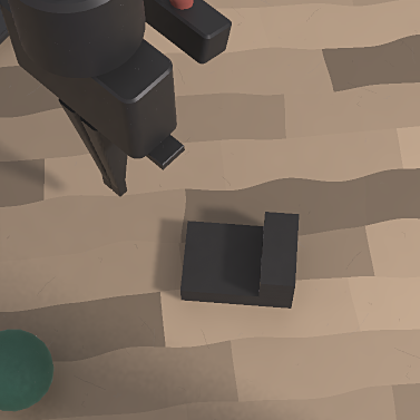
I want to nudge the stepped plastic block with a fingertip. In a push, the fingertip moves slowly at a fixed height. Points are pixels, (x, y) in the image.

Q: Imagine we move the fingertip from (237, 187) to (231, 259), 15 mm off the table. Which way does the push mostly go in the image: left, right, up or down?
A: down

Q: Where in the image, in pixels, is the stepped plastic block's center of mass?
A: (250, 261)

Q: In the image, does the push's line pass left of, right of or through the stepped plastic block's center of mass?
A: Left of it

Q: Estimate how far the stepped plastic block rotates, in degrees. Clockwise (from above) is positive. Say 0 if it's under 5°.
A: -24
